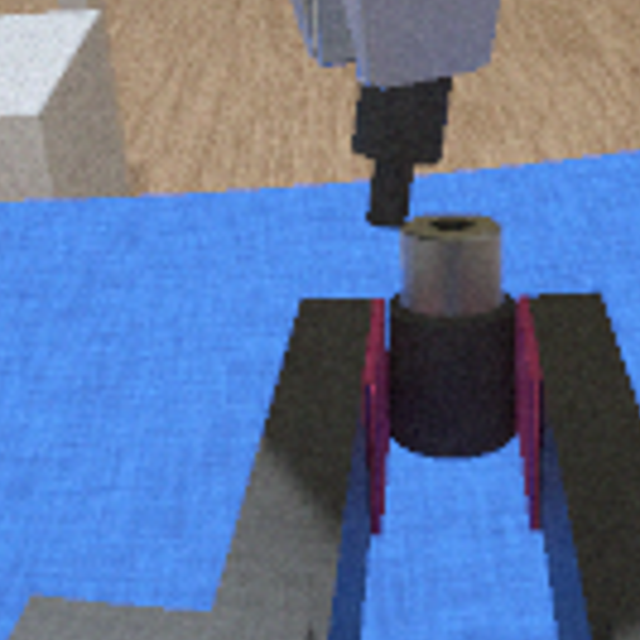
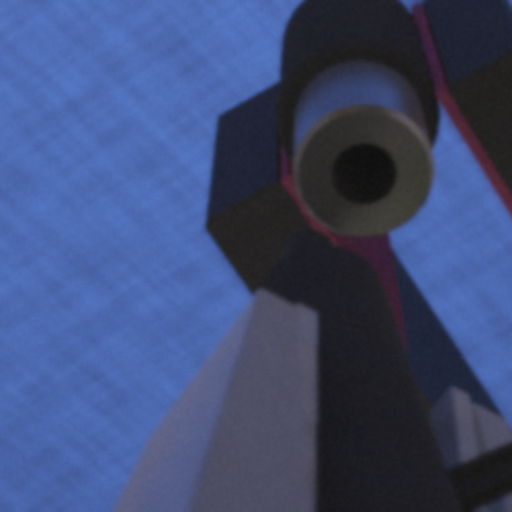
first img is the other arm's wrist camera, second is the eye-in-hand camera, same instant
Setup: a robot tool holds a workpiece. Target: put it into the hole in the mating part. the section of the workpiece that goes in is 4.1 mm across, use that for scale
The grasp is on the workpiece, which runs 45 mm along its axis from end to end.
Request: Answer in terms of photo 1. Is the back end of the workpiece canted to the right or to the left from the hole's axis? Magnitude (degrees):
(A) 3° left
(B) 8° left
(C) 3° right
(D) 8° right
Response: D
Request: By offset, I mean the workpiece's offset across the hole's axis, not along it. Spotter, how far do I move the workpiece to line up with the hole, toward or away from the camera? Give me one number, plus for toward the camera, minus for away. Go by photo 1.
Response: -2.8 mm
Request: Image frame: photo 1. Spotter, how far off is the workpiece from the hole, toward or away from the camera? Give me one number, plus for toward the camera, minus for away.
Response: +2.8 mm
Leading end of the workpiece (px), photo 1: (385, 224)
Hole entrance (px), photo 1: (451, 224)
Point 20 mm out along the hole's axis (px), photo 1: (451, 32)
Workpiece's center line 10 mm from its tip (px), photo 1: (399, 128)
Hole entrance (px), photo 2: (364, 174)
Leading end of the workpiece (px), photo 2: (308, 255)
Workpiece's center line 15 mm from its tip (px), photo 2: (336, 384)
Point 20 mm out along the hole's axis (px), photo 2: (384, 365)
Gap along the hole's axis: 0.8 mm
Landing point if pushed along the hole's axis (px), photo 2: (308, 248)
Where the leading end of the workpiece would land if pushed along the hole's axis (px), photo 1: (386, 232)
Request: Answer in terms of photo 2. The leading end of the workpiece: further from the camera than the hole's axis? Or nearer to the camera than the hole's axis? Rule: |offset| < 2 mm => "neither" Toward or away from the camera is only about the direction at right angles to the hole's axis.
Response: Further
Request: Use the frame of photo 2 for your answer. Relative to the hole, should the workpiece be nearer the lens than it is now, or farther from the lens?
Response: Nearer
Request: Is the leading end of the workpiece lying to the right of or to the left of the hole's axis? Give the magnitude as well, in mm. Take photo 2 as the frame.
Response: Left, 4.4 mm
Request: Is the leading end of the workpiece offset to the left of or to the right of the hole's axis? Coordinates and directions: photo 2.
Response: Left
